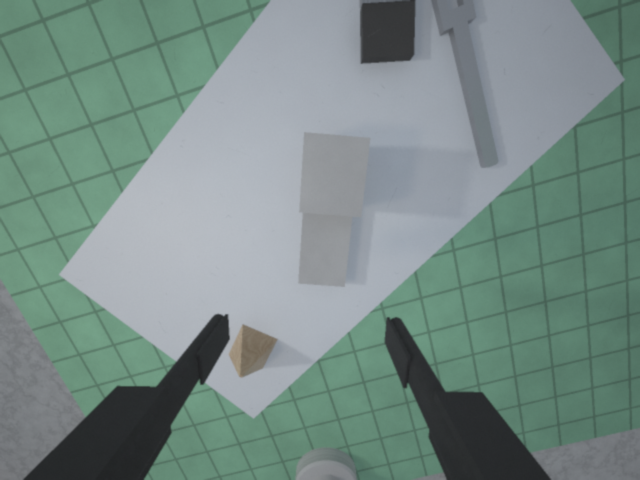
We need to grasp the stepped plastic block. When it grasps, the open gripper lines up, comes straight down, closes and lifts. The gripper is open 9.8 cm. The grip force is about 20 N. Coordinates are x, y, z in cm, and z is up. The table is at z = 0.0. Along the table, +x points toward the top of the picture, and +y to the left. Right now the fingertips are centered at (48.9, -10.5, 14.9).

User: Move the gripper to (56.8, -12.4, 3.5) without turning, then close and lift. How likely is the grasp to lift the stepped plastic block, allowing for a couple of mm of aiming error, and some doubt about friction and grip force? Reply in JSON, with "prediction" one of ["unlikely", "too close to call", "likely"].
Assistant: {"prediction": "likely"}

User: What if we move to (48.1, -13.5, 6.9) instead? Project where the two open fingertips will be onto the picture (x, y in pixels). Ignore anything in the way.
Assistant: (290, 287) and (393, 289)

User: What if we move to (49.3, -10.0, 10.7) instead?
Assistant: (241, 292) and (365, 295)

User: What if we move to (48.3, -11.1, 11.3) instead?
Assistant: (254, 308) and (380, 310)
